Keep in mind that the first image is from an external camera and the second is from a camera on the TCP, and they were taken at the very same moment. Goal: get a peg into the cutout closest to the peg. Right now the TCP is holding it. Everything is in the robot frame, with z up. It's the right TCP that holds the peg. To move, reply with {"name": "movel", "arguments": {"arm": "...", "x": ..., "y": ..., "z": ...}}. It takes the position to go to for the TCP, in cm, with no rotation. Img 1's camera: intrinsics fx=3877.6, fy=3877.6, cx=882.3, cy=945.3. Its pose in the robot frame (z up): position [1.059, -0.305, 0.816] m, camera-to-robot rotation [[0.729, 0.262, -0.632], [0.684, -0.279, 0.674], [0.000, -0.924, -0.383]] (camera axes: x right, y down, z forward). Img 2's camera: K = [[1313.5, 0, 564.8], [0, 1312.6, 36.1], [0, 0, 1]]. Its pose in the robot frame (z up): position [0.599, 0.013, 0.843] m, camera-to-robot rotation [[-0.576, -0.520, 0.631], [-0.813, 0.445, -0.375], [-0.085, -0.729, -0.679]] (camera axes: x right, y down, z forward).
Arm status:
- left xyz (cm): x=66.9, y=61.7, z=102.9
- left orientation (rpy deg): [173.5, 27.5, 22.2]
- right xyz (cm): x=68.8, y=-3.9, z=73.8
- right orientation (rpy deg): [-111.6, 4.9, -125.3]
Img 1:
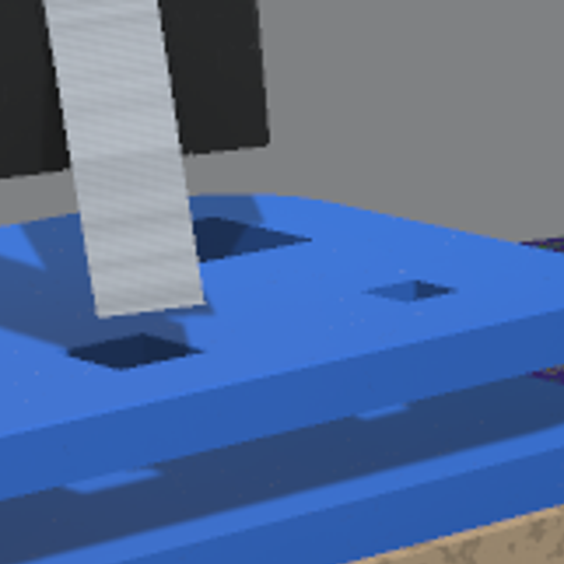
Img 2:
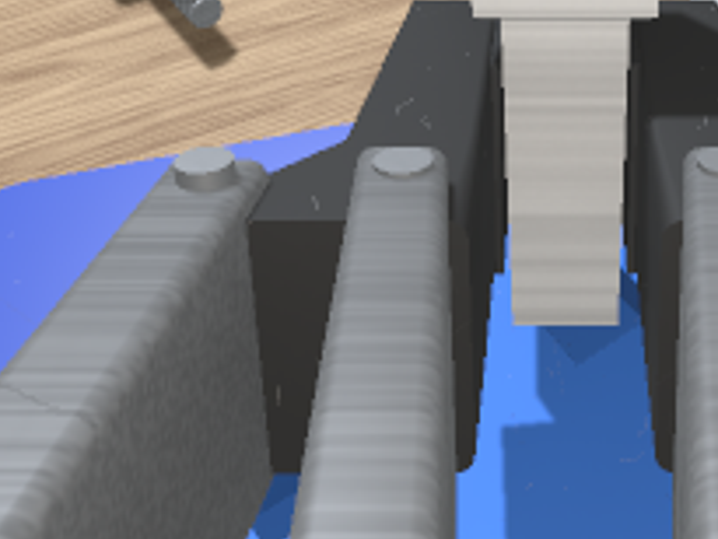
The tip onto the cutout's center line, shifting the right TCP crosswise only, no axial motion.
{"name": "movel", "arguments": {"arm": "right", "x": 68.8, "y": -4.2, "z": 73.8}}
